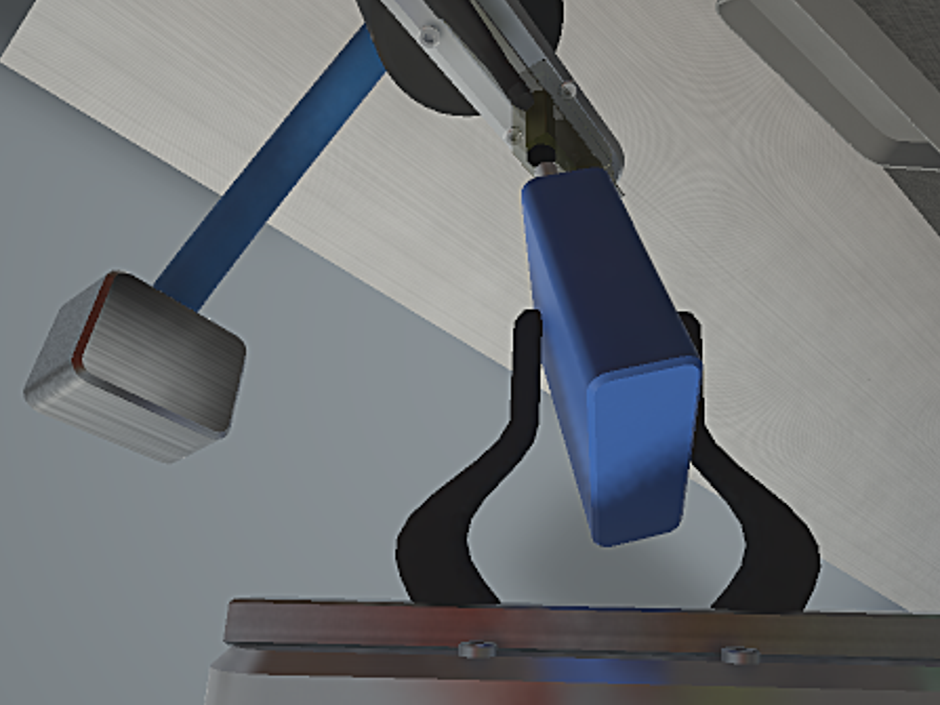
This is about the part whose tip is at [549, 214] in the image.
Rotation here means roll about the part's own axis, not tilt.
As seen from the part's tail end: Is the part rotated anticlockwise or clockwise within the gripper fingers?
Anticlockwise

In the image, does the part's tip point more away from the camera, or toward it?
Away
